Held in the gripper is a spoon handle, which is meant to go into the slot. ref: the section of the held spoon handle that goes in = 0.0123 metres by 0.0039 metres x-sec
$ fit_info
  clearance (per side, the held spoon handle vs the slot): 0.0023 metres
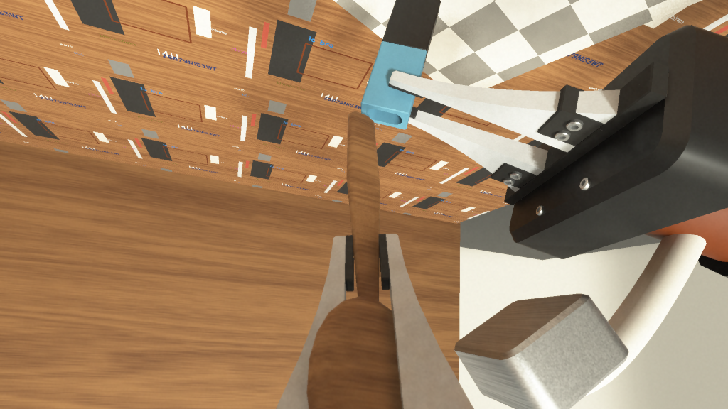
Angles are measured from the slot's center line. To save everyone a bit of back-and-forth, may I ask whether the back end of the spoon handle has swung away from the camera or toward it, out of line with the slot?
Toward

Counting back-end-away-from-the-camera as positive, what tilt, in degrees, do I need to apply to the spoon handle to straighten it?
31.5 degrees

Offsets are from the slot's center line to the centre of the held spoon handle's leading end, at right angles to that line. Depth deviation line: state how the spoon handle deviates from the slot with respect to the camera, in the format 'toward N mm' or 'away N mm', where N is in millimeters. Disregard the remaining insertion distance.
toward 2 mm

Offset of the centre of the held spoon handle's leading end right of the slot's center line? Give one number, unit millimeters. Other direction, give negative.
-10

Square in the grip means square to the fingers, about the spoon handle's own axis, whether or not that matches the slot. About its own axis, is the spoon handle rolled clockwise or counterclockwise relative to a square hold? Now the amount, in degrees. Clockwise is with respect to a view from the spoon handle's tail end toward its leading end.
clockwise, 26.1 degrees

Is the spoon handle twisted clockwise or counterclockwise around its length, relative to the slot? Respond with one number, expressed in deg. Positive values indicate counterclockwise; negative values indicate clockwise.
-21.0
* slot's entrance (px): [384, 116]
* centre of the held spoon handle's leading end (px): [360, 115]
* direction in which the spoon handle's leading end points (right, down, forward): [-0.03, -0.65, 0.76]
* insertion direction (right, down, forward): [0.27, -0.90, 0.34]
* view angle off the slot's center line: 56.8 degrees
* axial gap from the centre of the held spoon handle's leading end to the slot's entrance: 4 mm
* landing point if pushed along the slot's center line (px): [363, 107]
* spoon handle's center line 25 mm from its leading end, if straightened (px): [344, 164]
